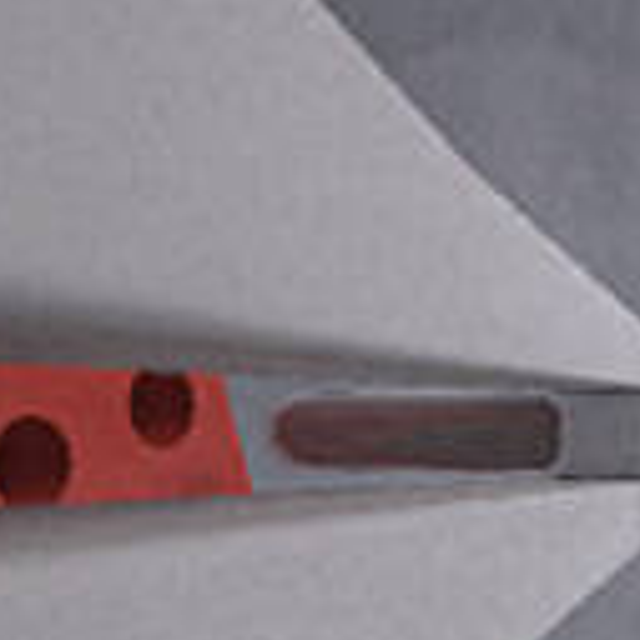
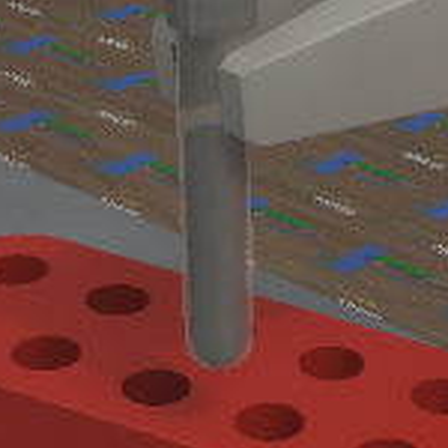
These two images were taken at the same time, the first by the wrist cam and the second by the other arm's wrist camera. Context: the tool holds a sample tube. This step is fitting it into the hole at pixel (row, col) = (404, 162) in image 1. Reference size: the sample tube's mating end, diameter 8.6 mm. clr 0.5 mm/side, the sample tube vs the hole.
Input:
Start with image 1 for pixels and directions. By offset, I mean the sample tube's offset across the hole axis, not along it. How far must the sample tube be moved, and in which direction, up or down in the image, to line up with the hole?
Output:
3.0 mm up

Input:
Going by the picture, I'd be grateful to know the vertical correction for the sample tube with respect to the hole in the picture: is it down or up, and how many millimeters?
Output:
Up, 3.0 mm

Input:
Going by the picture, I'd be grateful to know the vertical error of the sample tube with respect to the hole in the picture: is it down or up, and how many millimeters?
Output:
Down, 3.0 mm

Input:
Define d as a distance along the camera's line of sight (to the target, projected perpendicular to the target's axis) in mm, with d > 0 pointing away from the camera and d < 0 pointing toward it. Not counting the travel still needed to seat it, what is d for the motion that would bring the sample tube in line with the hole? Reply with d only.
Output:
-6.0

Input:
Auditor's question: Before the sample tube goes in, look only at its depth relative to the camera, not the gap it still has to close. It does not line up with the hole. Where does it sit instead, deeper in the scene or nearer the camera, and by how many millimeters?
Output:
Deeper in the scene, 6.0 mm
